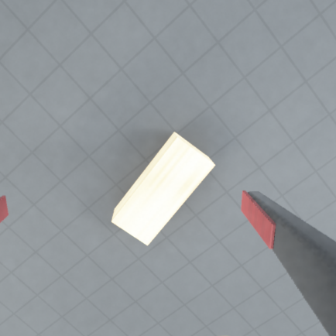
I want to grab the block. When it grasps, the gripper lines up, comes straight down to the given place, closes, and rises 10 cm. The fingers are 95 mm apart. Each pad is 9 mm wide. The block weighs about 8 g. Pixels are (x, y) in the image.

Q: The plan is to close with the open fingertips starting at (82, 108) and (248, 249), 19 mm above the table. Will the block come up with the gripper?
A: No
